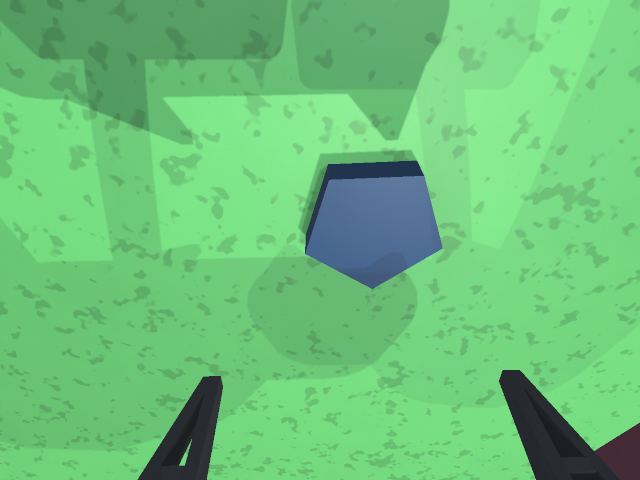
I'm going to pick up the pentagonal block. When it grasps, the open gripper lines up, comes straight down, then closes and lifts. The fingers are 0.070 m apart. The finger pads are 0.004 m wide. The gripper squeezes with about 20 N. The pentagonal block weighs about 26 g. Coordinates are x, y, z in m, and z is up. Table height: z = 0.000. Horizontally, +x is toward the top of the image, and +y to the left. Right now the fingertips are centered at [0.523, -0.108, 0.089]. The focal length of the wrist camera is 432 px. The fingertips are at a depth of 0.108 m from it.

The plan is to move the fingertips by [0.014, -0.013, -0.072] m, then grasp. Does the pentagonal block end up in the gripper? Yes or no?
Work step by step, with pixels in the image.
Open fingertips: [286, 194] and [474, 191]
Their height above the table: 0.017 m
Way in: clear.
Between the pads: nothing. They close 0.003 m short of it.
Answer: No
